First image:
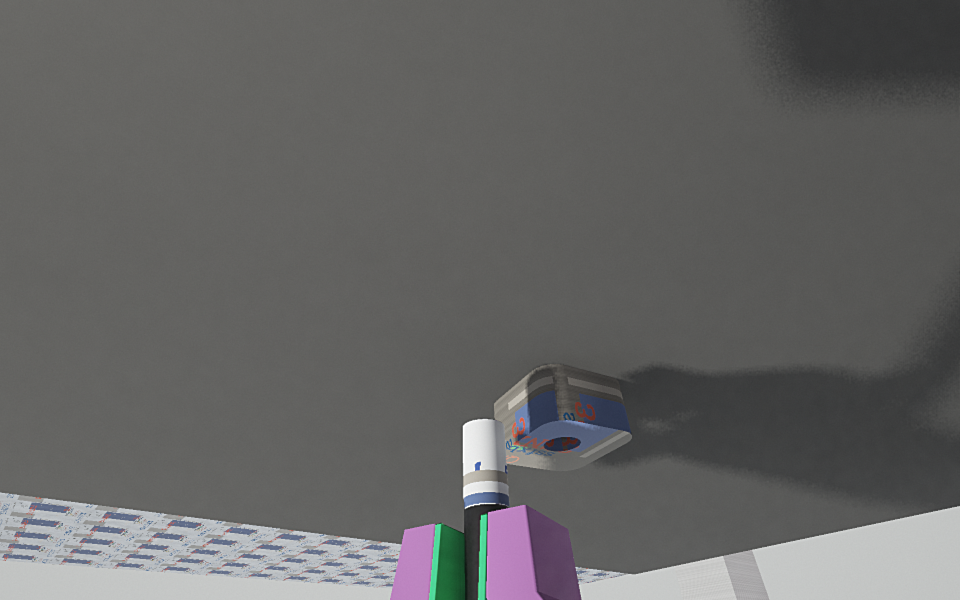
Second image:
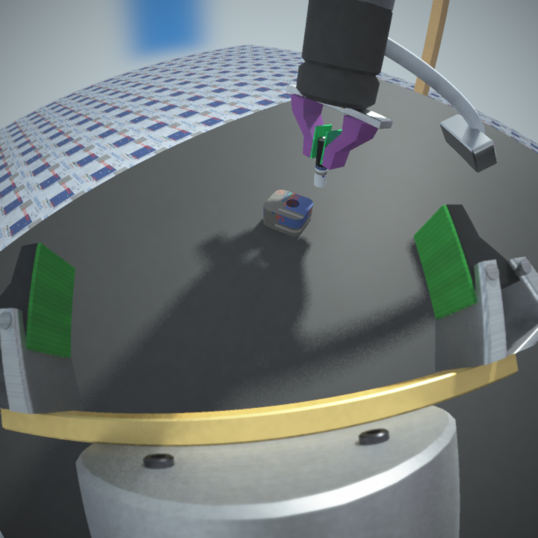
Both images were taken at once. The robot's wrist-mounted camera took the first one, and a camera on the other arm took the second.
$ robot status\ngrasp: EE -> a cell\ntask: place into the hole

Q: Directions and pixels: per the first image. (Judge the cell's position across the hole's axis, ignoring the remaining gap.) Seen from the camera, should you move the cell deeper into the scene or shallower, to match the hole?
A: Deeper
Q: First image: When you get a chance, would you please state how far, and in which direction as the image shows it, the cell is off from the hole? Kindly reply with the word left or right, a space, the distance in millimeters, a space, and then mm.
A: left 21 mm
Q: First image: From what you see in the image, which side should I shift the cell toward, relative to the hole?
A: The right
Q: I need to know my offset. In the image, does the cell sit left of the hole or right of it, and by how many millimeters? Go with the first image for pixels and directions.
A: Left of it, 21 mm
